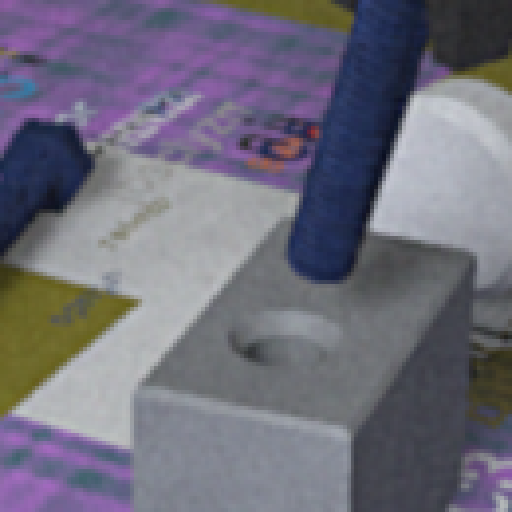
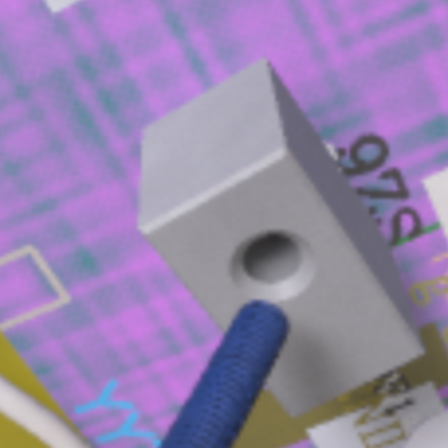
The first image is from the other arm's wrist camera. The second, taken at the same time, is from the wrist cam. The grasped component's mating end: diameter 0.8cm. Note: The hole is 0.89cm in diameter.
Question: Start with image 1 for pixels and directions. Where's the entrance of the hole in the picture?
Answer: (286, 338)

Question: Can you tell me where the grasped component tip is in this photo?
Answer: (319, 259)

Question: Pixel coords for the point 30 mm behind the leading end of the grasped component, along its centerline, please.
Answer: (383, 55)

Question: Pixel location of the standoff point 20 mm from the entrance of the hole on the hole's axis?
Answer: (291, 174)

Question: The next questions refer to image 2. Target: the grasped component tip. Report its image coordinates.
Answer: (263, 322)

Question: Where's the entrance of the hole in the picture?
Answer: (273, 266)

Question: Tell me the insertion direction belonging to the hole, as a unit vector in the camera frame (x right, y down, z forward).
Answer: [0.02, -0.48, 0.87]

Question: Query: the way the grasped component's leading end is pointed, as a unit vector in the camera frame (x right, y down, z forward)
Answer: [0.38, -0.42, 0.83]

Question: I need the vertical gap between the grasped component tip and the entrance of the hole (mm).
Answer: 10.0 mm

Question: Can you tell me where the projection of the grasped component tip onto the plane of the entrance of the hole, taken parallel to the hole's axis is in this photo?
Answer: (258, 281)

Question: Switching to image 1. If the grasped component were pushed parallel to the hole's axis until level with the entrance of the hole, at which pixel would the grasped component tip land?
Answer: (317, 340)

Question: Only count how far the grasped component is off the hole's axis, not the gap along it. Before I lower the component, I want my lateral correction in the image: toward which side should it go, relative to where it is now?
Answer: The left.

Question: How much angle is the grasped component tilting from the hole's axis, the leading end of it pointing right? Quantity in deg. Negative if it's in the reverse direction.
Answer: -11

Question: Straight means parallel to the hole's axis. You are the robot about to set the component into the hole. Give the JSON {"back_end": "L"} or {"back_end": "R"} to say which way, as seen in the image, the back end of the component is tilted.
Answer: {"back_end": "R"}

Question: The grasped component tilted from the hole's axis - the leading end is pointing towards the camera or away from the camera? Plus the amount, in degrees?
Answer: away, 18°

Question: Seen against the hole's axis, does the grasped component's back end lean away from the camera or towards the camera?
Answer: towards

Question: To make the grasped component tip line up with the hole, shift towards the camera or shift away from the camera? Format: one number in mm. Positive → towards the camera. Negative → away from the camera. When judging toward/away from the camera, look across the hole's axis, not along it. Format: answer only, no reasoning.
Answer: 0.0

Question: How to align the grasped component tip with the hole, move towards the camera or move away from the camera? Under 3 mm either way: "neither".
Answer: neither

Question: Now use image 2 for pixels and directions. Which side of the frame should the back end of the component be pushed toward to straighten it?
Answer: Right

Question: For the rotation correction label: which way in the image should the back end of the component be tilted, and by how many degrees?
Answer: Right, 20°
